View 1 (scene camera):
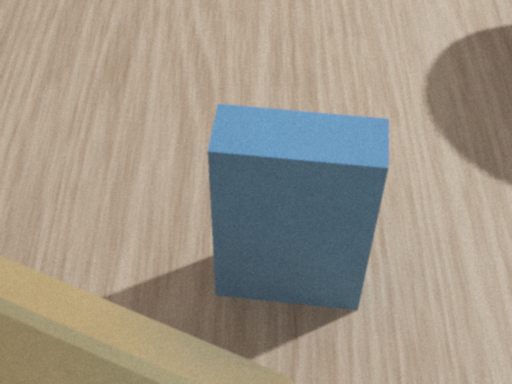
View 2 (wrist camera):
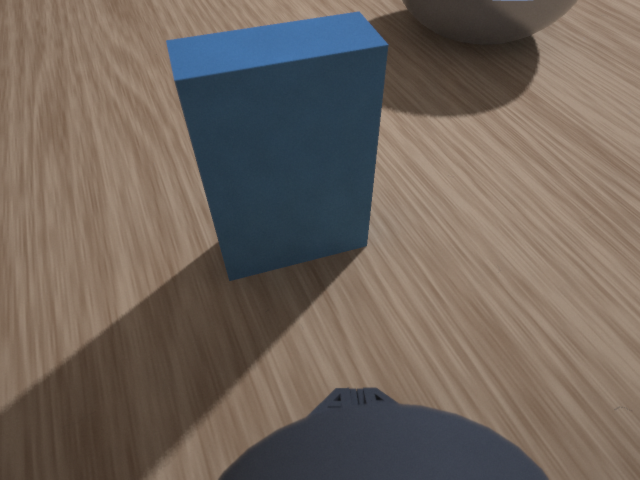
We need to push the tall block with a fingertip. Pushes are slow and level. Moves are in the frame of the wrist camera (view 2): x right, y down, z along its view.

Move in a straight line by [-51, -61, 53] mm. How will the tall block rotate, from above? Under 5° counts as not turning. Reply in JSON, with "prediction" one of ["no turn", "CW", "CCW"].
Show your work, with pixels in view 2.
The push goes from [356, 404] to [227, 215].
In view 2, it goes mostly up.
The center of mass is at [286, 163]. Projected to the push's height, it's at [291, 231].
The push's line passes left of the center of mass.
Pushing up, left of the center of mass, turns it clockwise.
Answer: {"prediction": "CW"}
